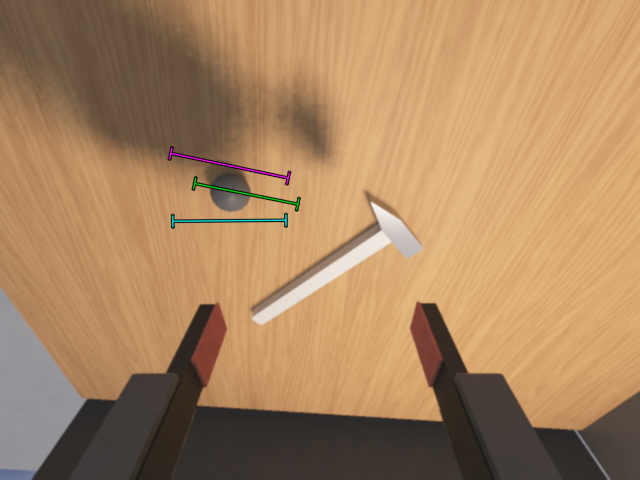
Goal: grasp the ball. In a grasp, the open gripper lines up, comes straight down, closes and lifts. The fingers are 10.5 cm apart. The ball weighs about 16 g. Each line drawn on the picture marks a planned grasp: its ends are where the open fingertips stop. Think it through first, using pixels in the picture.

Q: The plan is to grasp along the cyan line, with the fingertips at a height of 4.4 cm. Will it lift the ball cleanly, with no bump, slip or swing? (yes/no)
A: Open fingertips: [172, 221] and [285, 220]
Way in: clear.
Between the pads: nothing. They close 0.8 cm short of it.
Answer: no
